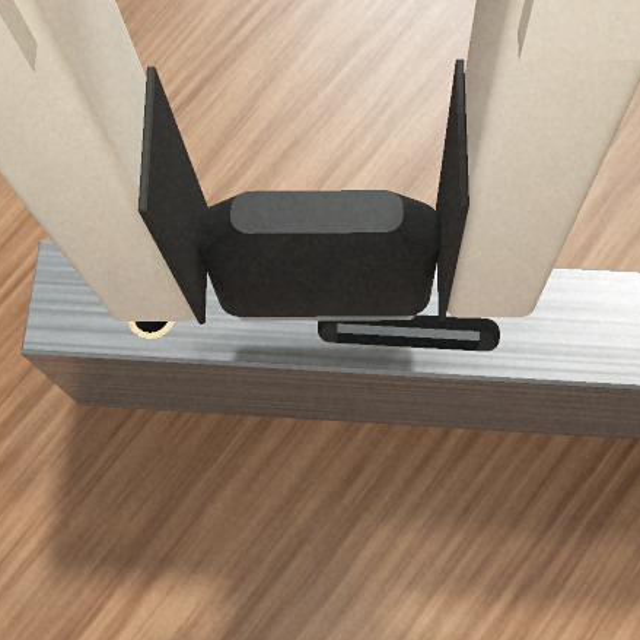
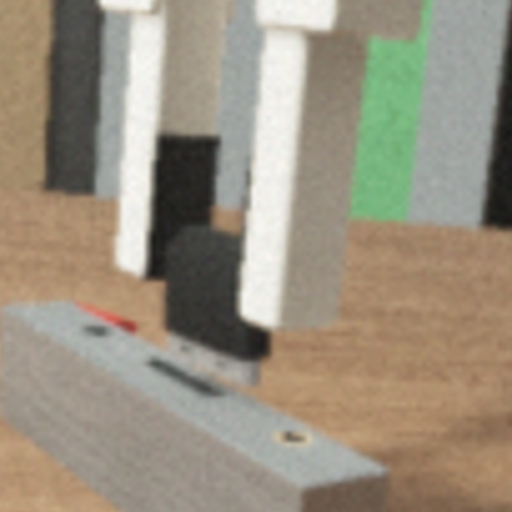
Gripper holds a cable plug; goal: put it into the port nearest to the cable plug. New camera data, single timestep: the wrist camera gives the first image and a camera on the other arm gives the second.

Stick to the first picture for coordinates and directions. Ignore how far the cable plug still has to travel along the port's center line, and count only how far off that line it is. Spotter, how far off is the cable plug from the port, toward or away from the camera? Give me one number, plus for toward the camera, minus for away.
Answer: -2 mm
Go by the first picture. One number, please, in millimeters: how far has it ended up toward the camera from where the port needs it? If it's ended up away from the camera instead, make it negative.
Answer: -2 mm
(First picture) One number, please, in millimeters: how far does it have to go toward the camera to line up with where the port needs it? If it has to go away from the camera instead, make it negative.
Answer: +2 mm
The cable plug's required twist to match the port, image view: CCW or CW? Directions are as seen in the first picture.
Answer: CW
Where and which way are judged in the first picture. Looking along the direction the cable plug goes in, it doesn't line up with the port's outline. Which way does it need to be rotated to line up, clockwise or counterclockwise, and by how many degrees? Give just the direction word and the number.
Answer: clockwise 3.9
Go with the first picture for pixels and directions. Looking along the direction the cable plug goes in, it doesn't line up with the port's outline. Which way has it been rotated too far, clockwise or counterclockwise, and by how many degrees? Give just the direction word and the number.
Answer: counterclockwise 3.9
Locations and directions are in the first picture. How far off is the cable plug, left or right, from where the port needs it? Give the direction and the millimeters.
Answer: 15 mm left
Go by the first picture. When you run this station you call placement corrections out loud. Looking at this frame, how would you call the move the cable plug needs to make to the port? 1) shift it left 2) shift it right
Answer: 2
